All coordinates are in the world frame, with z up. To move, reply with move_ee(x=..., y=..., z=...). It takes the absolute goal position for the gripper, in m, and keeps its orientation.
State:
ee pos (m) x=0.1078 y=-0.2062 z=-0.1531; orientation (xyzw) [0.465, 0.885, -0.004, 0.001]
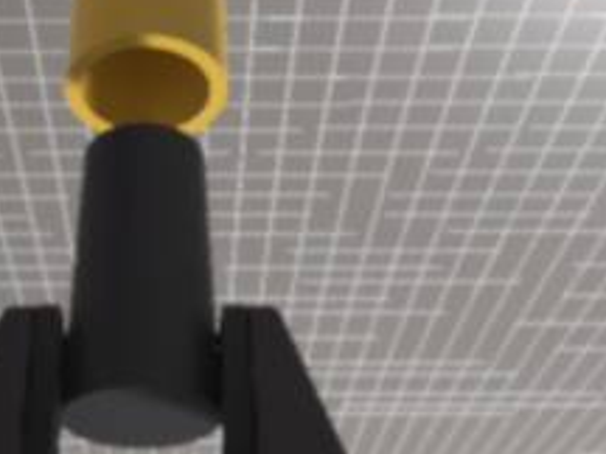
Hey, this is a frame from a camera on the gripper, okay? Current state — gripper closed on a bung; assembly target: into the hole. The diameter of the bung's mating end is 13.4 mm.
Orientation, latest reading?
[0.465, 0.885, -0.004, 0.001]
